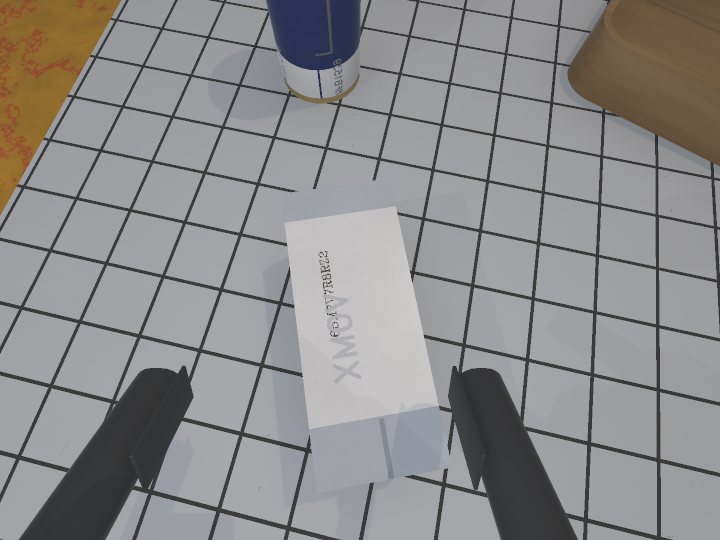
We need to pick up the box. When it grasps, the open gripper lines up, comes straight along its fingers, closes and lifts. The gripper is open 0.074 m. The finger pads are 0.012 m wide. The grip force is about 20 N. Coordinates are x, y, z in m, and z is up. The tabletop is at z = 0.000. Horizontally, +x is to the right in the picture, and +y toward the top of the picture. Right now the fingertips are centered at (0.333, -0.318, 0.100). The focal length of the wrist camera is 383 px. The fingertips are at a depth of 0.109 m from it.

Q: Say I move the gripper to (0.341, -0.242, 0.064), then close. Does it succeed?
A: Yes.

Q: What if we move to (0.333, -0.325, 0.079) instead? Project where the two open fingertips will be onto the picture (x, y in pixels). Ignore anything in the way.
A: (213, 405) and (436, 405)

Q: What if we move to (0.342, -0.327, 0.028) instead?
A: (270, 406) and (432, 406)

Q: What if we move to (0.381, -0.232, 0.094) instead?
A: (359, 137) and (559, 139)

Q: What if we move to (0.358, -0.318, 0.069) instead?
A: (294, 382) and (498, 382)
